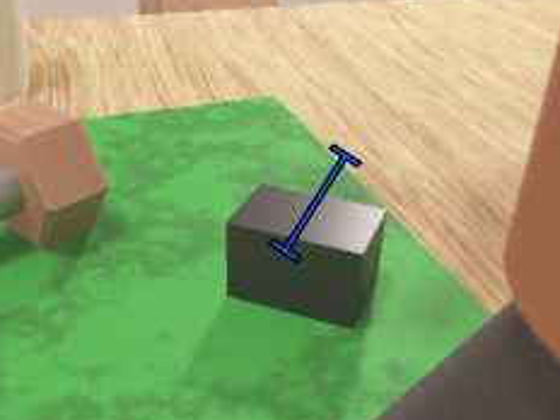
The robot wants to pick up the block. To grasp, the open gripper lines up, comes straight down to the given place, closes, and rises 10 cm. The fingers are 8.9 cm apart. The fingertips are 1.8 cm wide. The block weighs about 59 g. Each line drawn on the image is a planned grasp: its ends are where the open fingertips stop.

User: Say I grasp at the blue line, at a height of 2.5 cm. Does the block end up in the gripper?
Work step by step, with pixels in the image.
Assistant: Open fingertips: (285, 250) and (345, 155)
Way in: a finger hits the block at (308, 234).
Answer: No
